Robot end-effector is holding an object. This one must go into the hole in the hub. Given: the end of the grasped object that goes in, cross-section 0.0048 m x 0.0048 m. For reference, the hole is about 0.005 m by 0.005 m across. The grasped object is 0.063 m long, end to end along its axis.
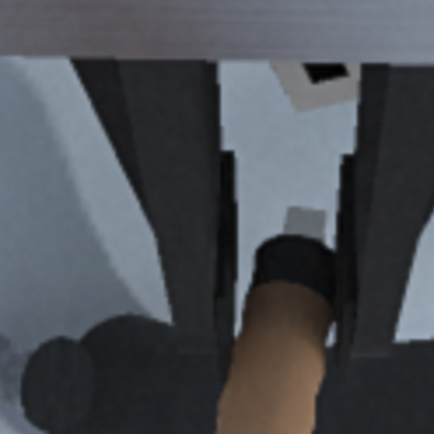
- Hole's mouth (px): x=323, y=66
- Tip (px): x=307, y=220
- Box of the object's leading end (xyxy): [287, 204, 328, 235]
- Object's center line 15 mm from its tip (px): x=286, y=321
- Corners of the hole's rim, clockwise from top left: x=298, y=57, x=336, y=48, x=348, y=75, x=312, y=83
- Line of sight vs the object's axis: 51°
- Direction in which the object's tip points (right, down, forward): [0.17, -0.83, 0.53]
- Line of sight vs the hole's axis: 46°
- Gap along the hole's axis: 22.6 mm
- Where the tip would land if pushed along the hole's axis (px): x=314, y=81
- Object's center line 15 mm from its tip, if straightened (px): x=302, y=325
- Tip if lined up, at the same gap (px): x=317, y=206
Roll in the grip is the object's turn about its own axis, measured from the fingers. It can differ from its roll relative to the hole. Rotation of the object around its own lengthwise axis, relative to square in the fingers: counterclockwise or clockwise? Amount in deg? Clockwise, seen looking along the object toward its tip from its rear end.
Can't tell exactly from this view: somewhere between 21° clockwise and 10° counterclockwise. A closer look or another angle would help.
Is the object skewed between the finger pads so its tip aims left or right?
Right
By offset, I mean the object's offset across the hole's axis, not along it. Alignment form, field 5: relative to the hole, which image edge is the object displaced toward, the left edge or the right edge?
Left edge
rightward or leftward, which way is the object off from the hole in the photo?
leftward
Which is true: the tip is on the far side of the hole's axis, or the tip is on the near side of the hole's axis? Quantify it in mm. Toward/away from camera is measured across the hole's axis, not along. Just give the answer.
2.7 mm to the far side
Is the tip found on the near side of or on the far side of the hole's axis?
Far side
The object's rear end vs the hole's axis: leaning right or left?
Left
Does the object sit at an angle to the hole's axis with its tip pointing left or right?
Right
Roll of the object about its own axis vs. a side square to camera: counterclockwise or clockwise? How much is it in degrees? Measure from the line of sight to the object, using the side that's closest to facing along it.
Unclear from this view: probably between 16° clockwise and 15° counterclockwise. A closer look or another angle would help.
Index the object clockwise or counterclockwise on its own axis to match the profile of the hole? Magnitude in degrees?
Can't tell exactly from this view: somewhere between 16° counterclockwise and 47° counterclockwise. A closer look or another angle would help.
